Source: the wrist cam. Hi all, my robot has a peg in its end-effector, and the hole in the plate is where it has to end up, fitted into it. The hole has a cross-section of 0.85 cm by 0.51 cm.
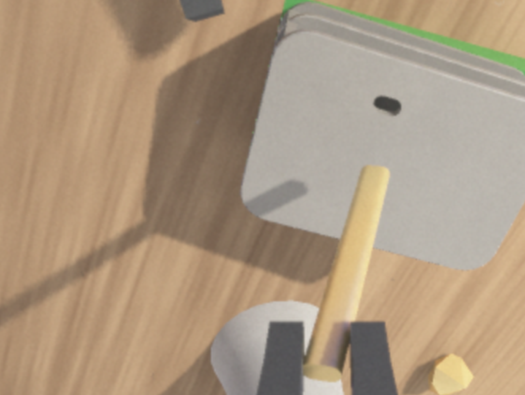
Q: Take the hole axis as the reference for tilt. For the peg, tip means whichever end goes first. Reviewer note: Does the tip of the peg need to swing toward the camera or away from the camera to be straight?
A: The tip needs to swing 4° away from the camera.
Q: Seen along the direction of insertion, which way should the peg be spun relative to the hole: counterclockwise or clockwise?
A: It should be spun clockwise.
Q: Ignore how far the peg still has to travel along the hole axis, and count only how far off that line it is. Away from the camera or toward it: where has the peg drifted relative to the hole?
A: Away from it
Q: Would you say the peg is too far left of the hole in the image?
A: Yes
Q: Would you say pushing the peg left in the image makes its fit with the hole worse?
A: Yes
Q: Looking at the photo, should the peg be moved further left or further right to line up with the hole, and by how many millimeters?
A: Further right, 6.6 mm
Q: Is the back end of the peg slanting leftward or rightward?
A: It slants leftward.
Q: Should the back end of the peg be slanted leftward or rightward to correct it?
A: It should be slanted rightward.
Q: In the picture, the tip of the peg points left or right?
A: right
